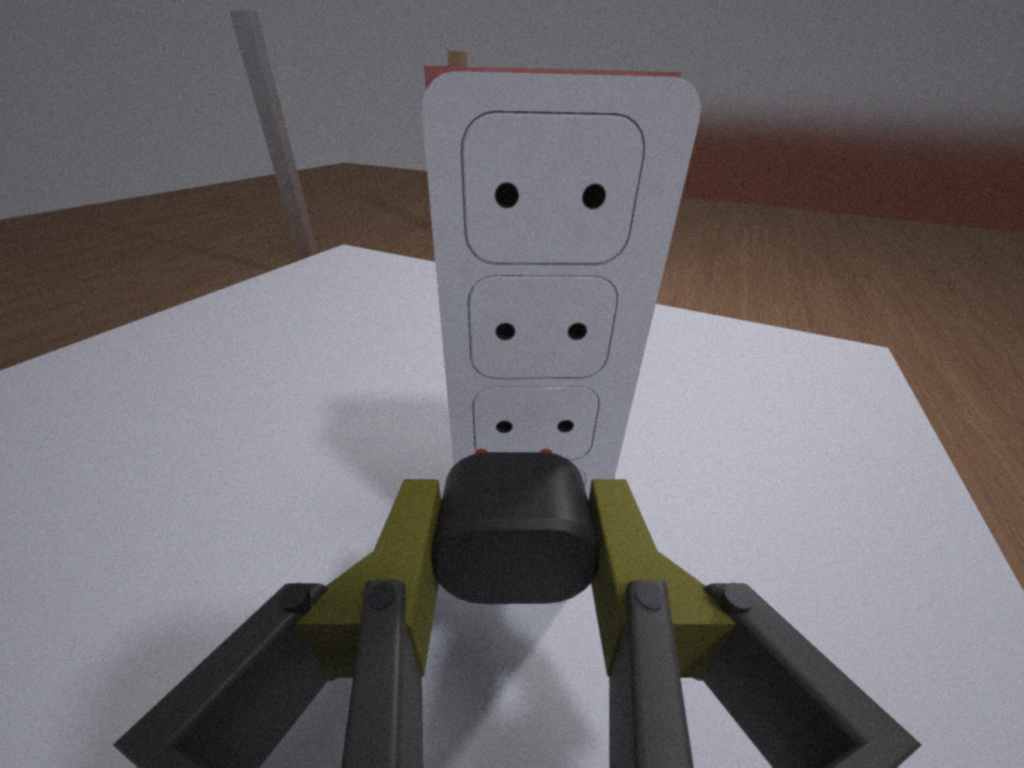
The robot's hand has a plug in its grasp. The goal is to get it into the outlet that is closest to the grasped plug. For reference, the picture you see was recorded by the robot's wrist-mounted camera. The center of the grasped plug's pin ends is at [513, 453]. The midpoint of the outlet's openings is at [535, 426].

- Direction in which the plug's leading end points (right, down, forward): [-0.01, -0.44, 0.90]
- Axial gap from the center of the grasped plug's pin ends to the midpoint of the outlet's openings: 8.2 mm
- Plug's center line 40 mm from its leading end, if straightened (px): [521, 584]
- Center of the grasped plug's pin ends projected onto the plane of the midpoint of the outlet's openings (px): [512, 434]

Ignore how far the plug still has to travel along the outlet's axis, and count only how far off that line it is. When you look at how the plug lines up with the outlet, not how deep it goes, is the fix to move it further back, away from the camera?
No

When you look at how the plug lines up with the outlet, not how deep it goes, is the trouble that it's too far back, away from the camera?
Yes

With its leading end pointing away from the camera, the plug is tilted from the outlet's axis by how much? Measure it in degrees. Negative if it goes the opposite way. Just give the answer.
9.3

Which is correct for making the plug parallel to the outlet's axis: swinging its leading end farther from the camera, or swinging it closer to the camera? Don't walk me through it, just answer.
Closer
